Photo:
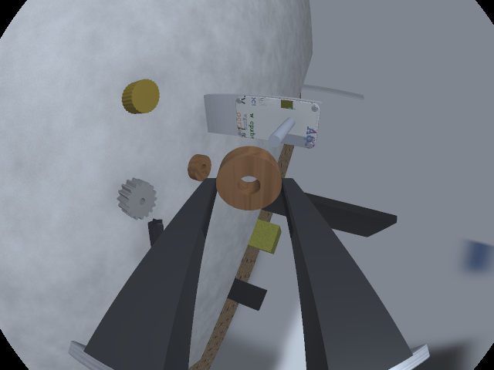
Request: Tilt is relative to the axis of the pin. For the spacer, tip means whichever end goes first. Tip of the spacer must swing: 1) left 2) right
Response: 2

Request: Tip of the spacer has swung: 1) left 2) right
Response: 1

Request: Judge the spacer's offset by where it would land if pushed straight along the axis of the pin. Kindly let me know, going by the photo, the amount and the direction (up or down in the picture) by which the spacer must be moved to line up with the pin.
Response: Up, 1.6 mm

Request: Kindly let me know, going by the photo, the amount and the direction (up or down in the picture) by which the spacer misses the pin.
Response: Down, 1.6 mm

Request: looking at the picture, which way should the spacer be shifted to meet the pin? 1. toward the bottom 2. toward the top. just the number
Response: 2
